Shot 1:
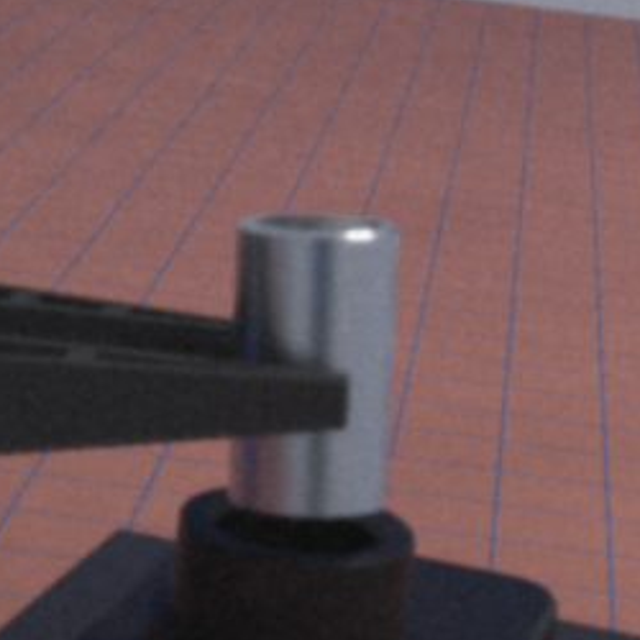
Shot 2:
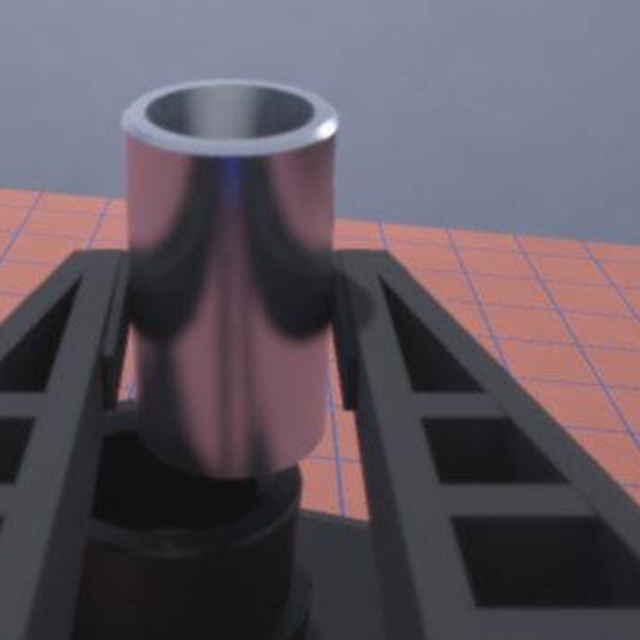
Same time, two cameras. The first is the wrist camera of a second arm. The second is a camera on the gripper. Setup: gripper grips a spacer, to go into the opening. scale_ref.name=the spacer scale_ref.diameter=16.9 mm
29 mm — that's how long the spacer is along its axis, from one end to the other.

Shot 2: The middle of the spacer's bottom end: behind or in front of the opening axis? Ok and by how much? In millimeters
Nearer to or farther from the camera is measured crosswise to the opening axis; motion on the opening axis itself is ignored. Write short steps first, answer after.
Shot 2: bottom at [231, 419], opening at [161, 465]
Shot 1: bottom at [309, 498], opening at [297, 521]
Let g be the gap along the axis, d the offset away from shot 2's camera, and s the offset to the right in shot 2
s ≈ 5.8 mm
In shot 2 it looks 4.4 mm out along the axis: 0.85 g + 0.53 d - 0.02 s = 4.4
In shot 1 it looks 0.9 mm across the axis (right is positive): 1.0 d - 0.04 s = 0.9
Solving: g = 4.6 mm, d = 1.1 mm
Final answer: 1.1 mm behind

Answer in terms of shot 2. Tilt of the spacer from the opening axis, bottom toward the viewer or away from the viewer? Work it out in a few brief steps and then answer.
Bottom at [231, 419]
20 mm back along its center line: [230, 214]
If it were straight, that would be at [251, 207]
The difference has a component of 7.1 px toward the viewer
At about 3.97 px/mm, that's 7.1 / 3.97 = 1.8 mm
Its tail end leans asin(1.8 / 20) = 5° that way, so its bottom points away from the viewer
Final answer: Away

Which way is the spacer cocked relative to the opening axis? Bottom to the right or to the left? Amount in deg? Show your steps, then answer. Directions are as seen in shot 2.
Bottom at [231, 419]
20 mm back along its center line: [230, 214]
If it were straight, that would be at [251, 207]
The difference has a component of 20.5 px to the left
At about 12.19 px/mm, that's 20.5 / 12.19 = 1.7 mm
Its tail end leans asin(1.7 / 20) = 5° that way, so its bottom points to the right
Final answer: 5 degrees right
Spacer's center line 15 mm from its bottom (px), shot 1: [313, 356]
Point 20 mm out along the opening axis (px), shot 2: [176, 258]
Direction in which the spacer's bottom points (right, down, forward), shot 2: [0.00, 0.90, 0.43]
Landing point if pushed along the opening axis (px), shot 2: [226, 464]
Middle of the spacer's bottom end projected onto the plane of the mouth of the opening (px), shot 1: [303, 540]

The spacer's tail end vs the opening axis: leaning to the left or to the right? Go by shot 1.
Left
